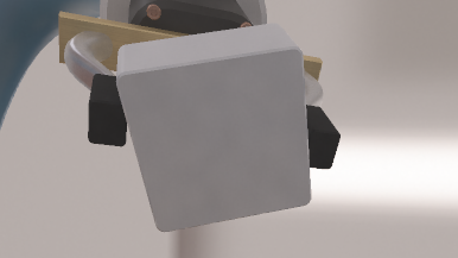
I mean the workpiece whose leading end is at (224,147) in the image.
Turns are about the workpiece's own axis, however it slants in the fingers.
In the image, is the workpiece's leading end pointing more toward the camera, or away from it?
Toward
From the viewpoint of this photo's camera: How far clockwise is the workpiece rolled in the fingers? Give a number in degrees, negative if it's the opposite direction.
-18
